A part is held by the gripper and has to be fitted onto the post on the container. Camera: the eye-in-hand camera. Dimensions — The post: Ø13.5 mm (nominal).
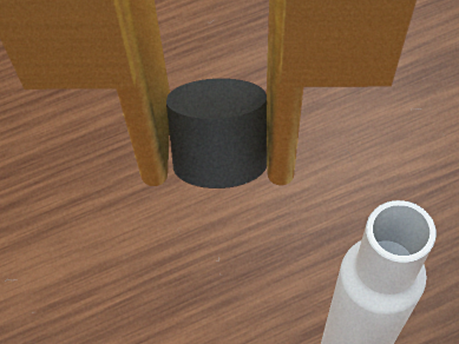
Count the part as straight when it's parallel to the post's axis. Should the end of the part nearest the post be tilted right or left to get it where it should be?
left
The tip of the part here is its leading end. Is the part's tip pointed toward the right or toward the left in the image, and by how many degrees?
Toward the right, 4.9°
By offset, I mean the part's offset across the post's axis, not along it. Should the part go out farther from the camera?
No
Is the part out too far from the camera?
Yes
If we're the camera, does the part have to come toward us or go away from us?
toward us
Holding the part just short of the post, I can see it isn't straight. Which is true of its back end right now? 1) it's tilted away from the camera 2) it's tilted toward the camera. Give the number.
1
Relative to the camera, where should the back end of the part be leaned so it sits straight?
Toward the camera
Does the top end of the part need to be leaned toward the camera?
Yes
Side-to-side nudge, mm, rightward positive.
35 mm
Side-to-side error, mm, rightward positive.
-35 mm
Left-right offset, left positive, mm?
35 mm
